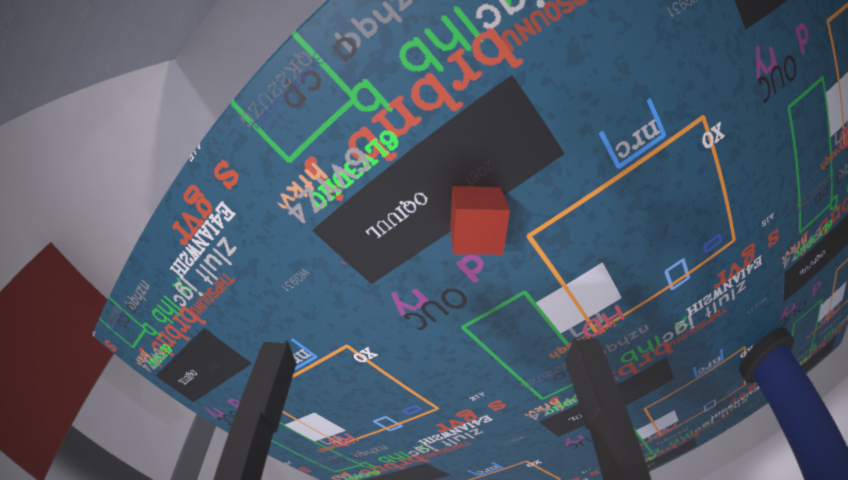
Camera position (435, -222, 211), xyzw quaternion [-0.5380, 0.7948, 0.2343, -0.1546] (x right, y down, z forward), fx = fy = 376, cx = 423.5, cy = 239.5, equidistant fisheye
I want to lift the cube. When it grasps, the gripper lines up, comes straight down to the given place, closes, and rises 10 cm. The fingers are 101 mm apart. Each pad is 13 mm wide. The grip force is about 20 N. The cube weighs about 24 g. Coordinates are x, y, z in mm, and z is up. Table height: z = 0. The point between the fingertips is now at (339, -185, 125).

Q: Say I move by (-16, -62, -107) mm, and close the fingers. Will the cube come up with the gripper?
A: No.
